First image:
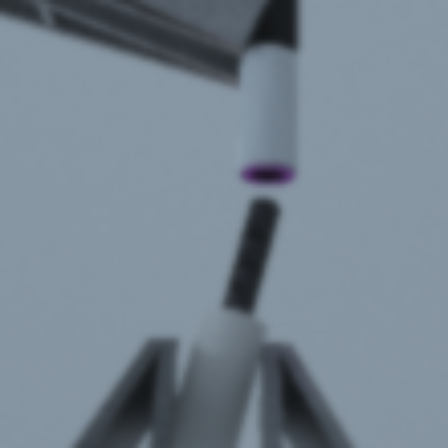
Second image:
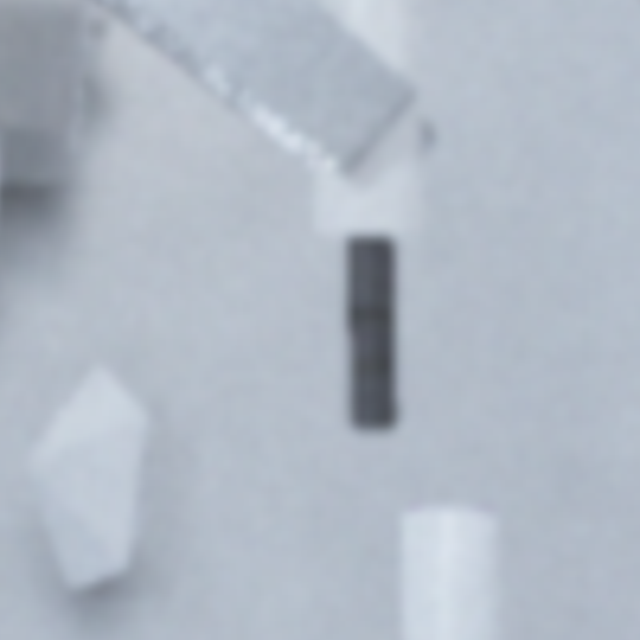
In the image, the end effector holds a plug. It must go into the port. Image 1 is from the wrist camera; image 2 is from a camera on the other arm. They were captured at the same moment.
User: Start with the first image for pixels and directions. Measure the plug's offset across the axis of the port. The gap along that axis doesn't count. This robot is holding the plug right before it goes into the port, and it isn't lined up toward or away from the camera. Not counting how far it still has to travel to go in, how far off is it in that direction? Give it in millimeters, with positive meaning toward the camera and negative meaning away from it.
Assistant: +5.7 mm
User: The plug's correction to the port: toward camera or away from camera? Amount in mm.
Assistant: Away from camera, 5.7 mm.
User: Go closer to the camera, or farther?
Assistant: Farther.
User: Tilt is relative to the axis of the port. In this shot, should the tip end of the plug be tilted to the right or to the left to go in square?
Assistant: It should be tilted to the left.
